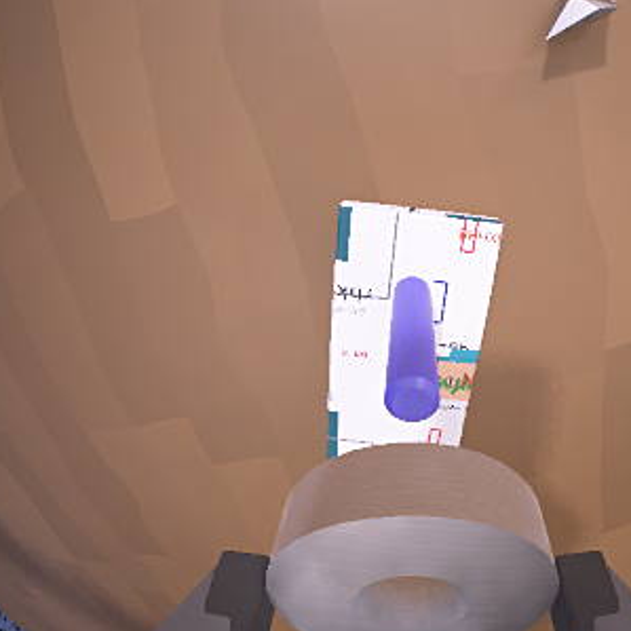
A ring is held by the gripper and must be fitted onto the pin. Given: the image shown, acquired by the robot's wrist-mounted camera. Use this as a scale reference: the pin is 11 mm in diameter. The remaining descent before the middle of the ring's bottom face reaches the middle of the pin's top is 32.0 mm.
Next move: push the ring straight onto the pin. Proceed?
Yes. It's lined up and straight, so push it straight on.

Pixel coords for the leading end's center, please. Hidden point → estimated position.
(412, 535)

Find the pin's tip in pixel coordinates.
(412, 404)

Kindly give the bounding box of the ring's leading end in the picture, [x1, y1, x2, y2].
[284, 440, 539, 599]

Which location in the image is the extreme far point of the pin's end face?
(412, 420)

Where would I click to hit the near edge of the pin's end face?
(412, 387)

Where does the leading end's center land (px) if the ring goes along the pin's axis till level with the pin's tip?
(412, 403)

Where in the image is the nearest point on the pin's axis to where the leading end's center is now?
(412, 537)

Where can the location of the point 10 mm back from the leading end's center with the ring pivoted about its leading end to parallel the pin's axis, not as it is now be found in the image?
(412, 596)
